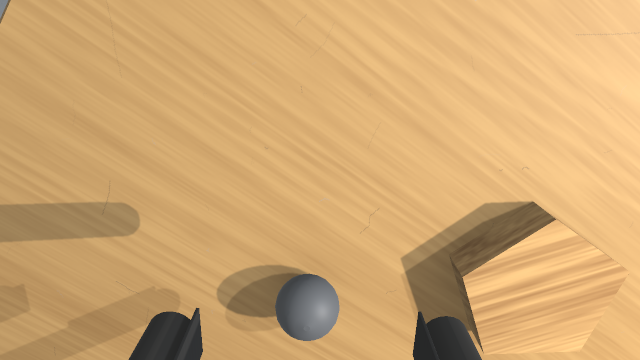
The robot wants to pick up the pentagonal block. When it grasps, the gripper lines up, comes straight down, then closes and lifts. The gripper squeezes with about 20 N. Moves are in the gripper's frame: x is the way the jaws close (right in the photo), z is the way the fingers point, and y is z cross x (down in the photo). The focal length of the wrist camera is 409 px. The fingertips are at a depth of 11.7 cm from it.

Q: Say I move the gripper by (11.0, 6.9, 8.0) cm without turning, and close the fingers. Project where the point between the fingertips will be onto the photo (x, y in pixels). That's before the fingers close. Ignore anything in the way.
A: (515, 337)

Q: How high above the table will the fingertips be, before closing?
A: 0.8 cm

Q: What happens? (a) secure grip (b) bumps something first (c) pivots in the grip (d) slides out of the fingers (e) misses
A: a

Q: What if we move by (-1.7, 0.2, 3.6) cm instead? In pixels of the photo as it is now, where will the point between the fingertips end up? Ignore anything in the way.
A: (264, 267)

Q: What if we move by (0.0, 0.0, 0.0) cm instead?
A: (309, 331)

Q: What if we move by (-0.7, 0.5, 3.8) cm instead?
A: (292, 272)

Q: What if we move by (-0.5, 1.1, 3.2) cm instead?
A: (295, 296)

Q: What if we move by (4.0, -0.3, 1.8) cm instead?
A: (431, 288)
